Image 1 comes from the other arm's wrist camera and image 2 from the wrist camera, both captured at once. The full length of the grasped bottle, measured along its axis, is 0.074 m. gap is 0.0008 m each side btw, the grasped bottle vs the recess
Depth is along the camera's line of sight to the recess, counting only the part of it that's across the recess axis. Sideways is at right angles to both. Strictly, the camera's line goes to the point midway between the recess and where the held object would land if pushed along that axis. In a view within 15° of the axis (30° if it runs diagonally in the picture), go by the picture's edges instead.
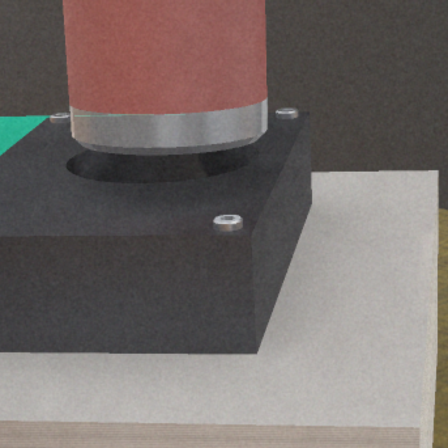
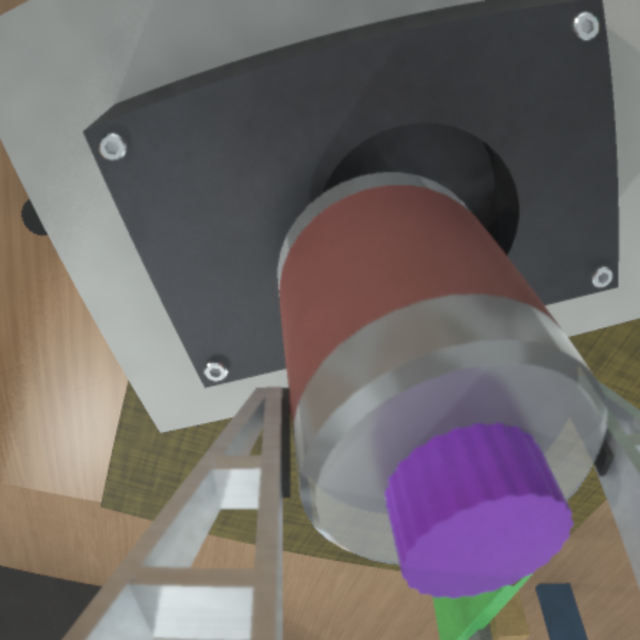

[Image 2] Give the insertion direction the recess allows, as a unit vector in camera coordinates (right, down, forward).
[-0.02, -0.59, 0.81]
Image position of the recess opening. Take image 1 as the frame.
(162, 158)
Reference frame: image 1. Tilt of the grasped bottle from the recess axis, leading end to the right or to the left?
Left
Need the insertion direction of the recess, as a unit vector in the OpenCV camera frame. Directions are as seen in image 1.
[0.05, 0.92, 0.39]
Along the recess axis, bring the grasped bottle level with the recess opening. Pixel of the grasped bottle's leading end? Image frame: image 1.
(172, 169)
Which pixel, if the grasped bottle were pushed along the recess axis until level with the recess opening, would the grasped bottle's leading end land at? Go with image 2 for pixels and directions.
(377, 252)
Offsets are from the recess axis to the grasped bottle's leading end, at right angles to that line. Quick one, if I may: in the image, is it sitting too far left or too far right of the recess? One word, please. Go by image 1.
right
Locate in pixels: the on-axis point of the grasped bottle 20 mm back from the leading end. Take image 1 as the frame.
(166, 52)
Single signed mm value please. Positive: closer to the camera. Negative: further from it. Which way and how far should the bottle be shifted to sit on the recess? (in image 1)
-12.0
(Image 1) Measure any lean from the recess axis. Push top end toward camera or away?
toward
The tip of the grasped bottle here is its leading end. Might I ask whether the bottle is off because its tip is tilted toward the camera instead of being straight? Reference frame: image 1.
Yes
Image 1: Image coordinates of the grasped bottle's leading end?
(170, 139)
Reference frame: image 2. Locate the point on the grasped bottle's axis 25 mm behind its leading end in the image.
(408, 332)
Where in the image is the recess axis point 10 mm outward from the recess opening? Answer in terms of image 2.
(429, 243)
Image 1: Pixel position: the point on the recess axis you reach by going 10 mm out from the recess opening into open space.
(159, 117)
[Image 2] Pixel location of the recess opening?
(420, 223)
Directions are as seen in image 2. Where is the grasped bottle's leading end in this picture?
(381, 267)
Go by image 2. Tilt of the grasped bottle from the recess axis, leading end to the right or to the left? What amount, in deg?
Left, 4°
